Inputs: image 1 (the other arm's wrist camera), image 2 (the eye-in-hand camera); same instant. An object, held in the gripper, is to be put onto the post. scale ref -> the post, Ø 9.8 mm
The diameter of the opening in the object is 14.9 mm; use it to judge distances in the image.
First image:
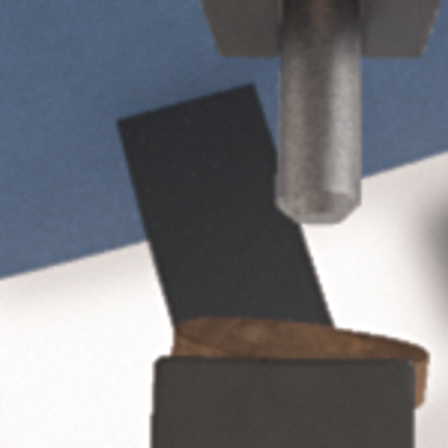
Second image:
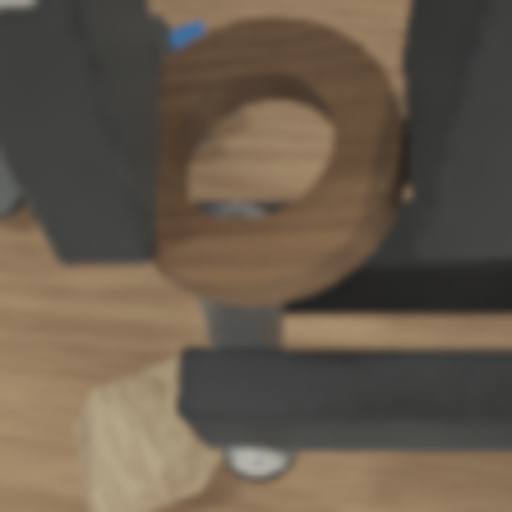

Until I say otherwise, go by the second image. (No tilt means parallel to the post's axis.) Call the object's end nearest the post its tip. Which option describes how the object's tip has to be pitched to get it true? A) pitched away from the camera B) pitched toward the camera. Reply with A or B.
A

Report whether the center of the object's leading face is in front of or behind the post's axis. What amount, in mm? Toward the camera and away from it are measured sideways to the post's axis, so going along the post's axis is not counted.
Behind, 1.2 mm

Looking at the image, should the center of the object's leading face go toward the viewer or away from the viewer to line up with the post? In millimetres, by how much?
Toward, 1.2 mm

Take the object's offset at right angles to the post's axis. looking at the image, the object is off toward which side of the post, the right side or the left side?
the right side

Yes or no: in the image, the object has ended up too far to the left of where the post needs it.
No

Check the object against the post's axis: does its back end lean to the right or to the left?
Left

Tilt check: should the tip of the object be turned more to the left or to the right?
left
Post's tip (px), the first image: (319, 219)
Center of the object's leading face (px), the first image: (302, 338)
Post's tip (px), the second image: (233, 238)
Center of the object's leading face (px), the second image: (265, 170)
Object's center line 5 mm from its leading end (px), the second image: (251, 143)
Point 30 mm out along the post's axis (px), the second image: (216, 107)
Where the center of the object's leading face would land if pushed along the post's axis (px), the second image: (268, 224)
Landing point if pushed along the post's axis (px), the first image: (304, 212)
